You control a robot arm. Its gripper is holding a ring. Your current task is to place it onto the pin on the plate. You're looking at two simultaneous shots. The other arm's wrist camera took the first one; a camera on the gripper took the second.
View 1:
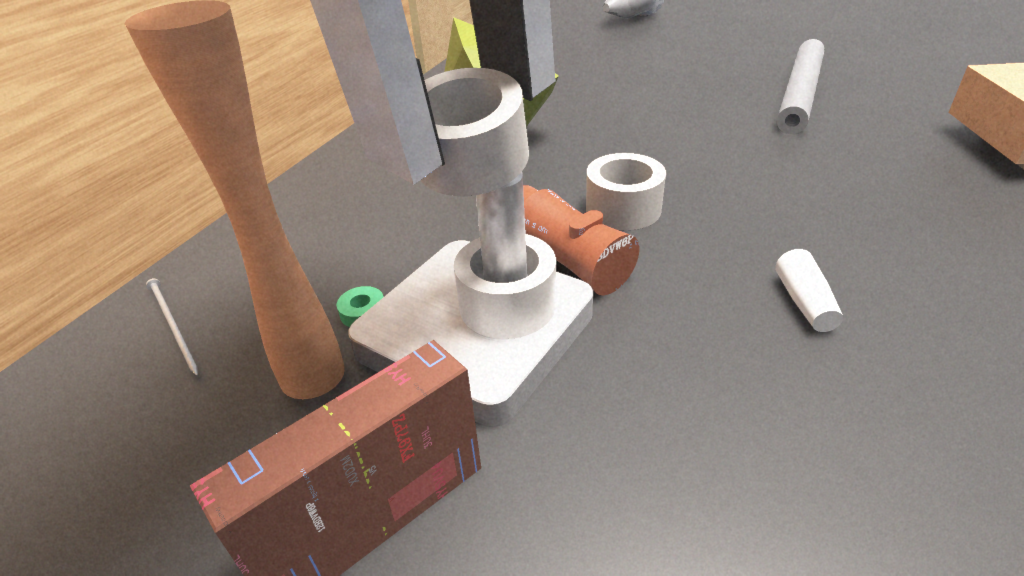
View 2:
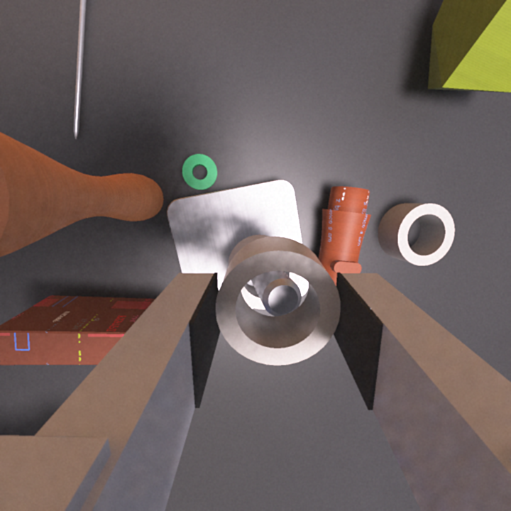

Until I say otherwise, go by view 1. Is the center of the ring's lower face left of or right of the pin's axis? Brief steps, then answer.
Leading end at x=472, y=158, pin at x=497, y=170
Gap along the axis ≈ 3.3 mm
Pushed straight on, it lands at x=473, y=168
Its miss has a component of 24.4 px left
Scale that way ≈ 3.24 px/mm
Offset = 24.4 / 3.24 = 7.5 mm
So: Left
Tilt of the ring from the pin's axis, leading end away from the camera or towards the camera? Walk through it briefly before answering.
Leading end at x=472, y=158
20 mm back along its center line: x=460, y=102
If it were straight, that would be at x=465, y=95
The difference has a component of 4.6 px towards the camera
At about 1.4 px/mm, that's 4.6 / 1.4 = 3.3 mm
Its back end leans asin(3.3 / 20) = 9° that way, so its leading end points away from the camera
So: Away
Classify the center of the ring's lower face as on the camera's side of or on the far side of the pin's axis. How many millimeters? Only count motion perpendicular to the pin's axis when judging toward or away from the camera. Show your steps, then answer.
View 1: leading end at x=472, y=158, pin at x=497, y=170
View 2: leading end at x=274, y=285, pin at x=283, y=299
Let g be the gap along the axis, d the offset away from view 1's camera, and s the offset to the right in view 1
s ≈ -7.5 mm
In view 1 it looks 3.9 mm out along the axis: 0.88 g + 0.48 d + 0.01 s = 3.9
In view 2 it looks 0.4 mm across the axis (right is positive): 0.97 d + 0.24 s = 0.4
Solving: g = 3.3 mm, d = 2.3 mm
So: Far side, 2.3 mm
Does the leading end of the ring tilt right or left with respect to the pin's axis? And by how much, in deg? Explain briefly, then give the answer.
Leading end at x=472, y=158
20 mm back along its center line: x=460, y=102
If it were straight, that would be at x=465, y=95
The difference has a component of 5.5 px left
At about 3.52 px/mm, that's 5.5 / 3.52 = 1.6 mm
Its back end leans asin(1.6 / 20) = 5° that way, so its leading end points right
So: Right, 5 degrees
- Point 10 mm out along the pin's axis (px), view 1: x=495, y=140
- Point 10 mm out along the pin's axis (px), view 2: x=290, y=309
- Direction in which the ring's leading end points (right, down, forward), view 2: [0.02, -0.26, 0.97]
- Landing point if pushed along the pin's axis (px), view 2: x=272, y=282
